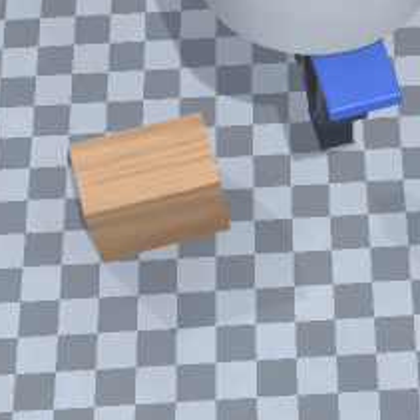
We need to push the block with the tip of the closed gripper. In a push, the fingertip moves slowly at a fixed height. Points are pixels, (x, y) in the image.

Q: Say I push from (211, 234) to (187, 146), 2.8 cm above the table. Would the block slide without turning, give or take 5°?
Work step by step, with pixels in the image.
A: In the image, it goes mostly up.
The center of mass is at (151, 187). Projected to the push's height, it's at (147, 174).
The push's line passes right of the center of mass.
Pushing up, right of the center of mass, turns it counterclockwise.
Answer: No.
